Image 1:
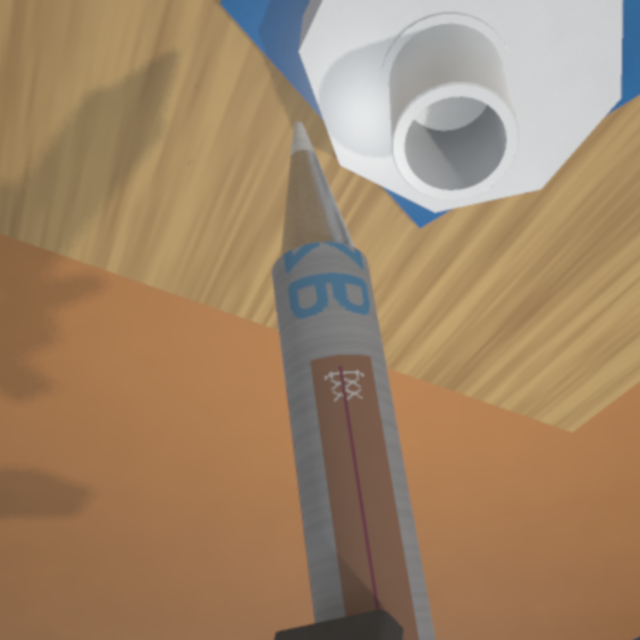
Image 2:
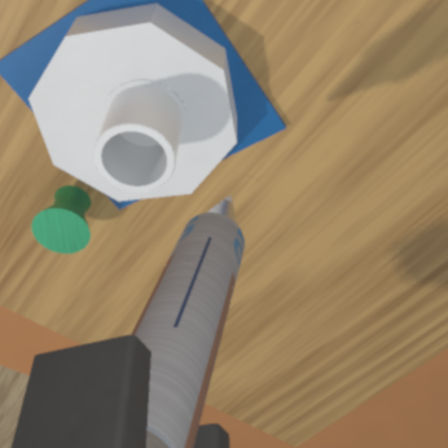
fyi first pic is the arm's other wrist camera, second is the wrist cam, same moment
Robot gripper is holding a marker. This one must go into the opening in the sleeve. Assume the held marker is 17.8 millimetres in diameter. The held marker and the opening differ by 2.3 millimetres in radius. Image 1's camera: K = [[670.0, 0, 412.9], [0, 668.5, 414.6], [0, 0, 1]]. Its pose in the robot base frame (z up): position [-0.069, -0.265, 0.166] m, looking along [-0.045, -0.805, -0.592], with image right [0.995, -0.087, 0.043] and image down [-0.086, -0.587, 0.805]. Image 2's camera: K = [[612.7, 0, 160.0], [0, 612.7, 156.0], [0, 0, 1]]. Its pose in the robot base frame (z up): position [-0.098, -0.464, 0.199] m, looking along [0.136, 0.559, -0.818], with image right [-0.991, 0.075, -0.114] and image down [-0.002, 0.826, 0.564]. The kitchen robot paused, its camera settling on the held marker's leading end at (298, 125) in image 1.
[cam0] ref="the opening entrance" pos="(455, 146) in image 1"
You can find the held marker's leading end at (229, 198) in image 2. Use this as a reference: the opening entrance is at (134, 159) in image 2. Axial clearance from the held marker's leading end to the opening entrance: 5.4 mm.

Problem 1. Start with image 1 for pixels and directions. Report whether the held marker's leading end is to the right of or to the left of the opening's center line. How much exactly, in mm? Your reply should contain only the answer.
Left, 33 mm
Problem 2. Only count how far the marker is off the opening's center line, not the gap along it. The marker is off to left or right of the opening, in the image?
Left
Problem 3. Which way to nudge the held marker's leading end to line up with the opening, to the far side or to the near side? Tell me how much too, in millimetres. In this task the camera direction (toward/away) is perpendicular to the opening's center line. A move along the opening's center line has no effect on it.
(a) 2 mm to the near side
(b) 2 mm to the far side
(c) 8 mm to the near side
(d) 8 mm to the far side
d
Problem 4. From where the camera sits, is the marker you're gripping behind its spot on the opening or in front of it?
In front
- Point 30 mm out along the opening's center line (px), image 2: (119, 217)
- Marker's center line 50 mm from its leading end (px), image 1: (332, 346)
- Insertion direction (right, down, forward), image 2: [0.11, -0.56, 0.82]
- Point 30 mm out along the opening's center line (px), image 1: (468, 234)
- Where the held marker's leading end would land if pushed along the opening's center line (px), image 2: (229, 188)
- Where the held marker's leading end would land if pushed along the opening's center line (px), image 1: (300, 111)
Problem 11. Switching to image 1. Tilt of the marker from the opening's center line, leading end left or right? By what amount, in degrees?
Left, 8.0°
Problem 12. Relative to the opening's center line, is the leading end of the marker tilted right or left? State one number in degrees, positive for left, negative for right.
+8.0
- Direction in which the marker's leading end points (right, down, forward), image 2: [0.24, -0.29, 0.93]
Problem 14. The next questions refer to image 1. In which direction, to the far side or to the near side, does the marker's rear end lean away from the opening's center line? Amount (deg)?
Far side, 16.5°
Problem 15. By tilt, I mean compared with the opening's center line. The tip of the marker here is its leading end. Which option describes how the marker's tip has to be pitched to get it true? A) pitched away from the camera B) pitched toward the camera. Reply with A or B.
A
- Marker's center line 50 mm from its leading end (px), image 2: (203, 267)
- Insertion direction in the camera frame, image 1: [-0.04, -0.80, 0.59]
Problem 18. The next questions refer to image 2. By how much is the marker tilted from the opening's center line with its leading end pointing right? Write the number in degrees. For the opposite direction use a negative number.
+9.0
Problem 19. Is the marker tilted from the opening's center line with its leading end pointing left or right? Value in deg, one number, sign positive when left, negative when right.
-9.0
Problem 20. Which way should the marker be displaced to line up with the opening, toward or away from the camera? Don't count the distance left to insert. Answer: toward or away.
toward
